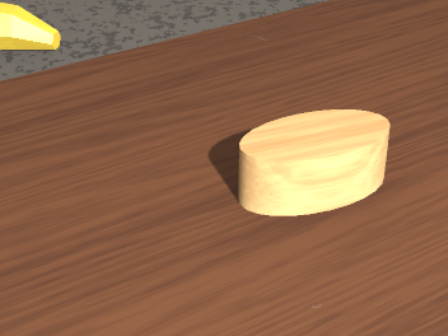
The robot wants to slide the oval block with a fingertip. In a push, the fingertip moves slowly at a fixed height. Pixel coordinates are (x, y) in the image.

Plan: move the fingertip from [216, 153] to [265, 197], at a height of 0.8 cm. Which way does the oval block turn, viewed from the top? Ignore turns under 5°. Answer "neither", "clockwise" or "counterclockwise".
counterclockwise
